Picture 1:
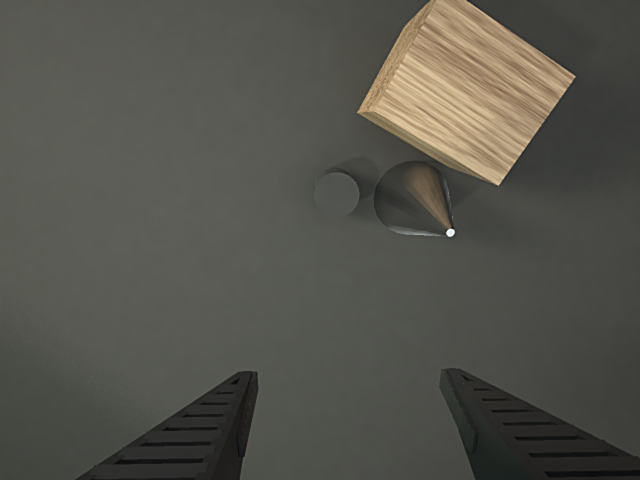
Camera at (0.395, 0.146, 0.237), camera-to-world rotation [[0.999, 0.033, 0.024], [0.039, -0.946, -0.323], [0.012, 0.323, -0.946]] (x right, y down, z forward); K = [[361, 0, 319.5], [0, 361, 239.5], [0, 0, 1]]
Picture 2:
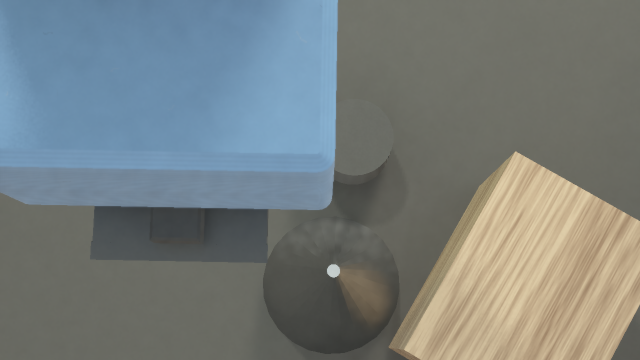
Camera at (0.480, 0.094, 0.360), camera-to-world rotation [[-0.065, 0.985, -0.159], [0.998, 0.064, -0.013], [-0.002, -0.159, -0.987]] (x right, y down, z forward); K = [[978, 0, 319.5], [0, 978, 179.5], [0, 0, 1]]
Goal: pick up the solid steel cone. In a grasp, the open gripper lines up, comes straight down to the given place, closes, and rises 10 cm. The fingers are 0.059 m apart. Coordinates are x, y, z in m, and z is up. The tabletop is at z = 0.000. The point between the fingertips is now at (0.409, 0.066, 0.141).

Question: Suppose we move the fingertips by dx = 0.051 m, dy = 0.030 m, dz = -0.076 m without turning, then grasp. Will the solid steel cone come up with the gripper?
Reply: Yes.

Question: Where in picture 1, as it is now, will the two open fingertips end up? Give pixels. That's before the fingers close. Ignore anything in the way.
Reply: (383, 227) and (501, 226)

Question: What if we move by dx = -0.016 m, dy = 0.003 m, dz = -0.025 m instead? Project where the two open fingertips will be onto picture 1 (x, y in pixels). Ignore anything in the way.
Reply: (225, 327) and (378, 325)

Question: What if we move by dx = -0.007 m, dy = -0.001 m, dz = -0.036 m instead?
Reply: (253, 322) and (394, 321)

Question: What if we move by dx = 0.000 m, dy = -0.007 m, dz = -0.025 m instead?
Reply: (267, 350) and (416, 348)

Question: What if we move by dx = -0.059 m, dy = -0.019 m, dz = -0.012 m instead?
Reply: (101, 397) and (262, 395)

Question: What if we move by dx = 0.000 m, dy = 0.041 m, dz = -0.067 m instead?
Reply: (277, 206) and (405, 205)

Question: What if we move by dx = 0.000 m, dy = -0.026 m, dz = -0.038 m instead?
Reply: (271, 369) and (403, 367)

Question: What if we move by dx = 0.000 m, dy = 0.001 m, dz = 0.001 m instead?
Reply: (257, 378) and (441, 375)
